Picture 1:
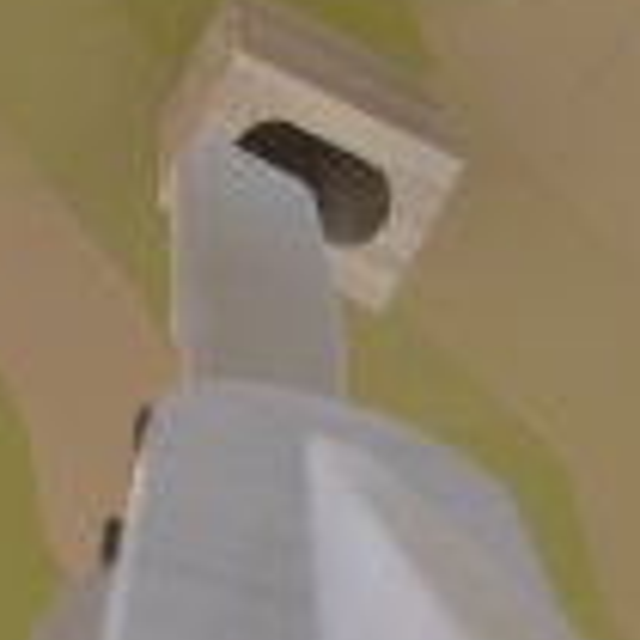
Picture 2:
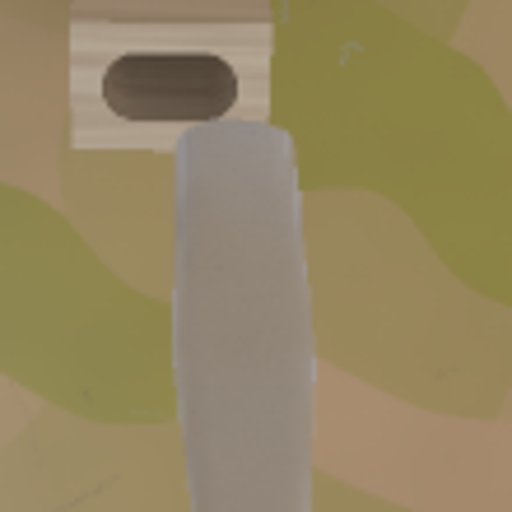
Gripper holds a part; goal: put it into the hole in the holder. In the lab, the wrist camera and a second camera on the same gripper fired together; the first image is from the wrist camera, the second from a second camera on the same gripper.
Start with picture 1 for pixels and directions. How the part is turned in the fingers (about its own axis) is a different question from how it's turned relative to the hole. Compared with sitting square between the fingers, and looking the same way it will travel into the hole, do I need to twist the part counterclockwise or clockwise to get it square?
counterclockwise
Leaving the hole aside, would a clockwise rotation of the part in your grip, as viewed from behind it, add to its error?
Yes
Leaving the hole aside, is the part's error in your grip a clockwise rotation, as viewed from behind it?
Yes
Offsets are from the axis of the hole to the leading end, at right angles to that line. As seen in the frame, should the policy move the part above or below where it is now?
Below
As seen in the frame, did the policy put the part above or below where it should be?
Above
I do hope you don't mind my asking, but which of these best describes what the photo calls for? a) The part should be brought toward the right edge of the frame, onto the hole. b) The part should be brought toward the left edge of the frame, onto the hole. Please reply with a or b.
a
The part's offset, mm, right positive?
-6.5 mm
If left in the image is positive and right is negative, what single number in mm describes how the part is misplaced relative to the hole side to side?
+6.5 mm
